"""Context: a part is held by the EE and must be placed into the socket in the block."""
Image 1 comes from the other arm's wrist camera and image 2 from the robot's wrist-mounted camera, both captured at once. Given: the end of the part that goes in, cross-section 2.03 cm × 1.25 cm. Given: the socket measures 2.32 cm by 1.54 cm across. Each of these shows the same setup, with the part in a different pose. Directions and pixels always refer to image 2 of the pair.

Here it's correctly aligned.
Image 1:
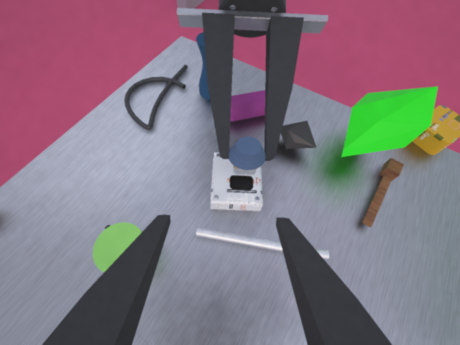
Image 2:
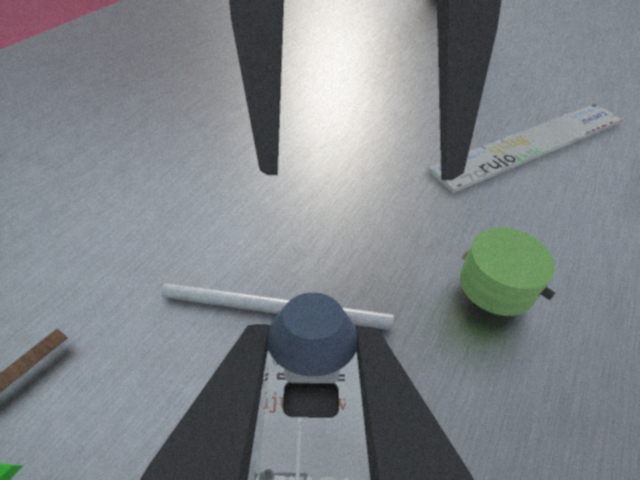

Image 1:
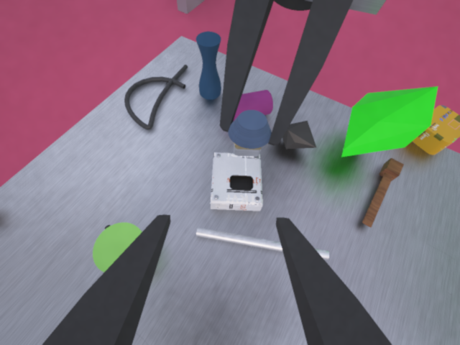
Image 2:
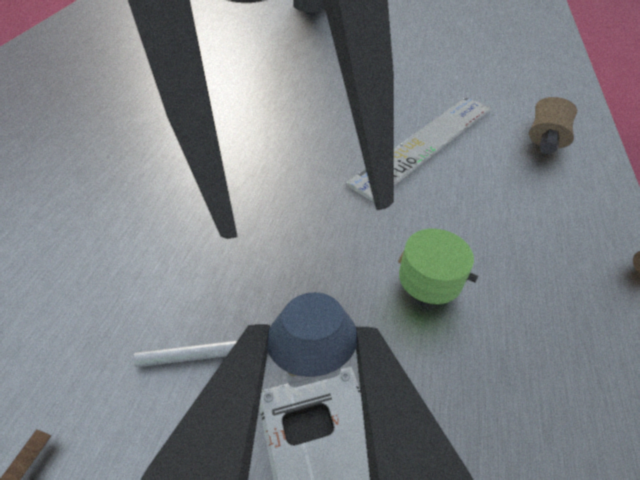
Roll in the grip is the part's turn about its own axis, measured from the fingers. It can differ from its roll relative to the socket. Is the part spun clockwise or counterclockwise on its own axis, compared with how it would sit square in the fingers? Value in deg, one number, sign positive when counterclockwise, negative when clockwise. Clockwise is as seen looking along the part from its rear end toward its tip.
17
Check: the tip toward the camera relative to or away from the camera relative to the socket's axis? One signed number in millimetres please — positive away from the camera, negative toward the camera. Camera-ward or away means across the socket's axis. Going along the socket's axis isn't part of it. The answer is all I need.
-0.1
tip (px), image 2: [311, 367]
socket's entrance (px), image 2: [307, 423]
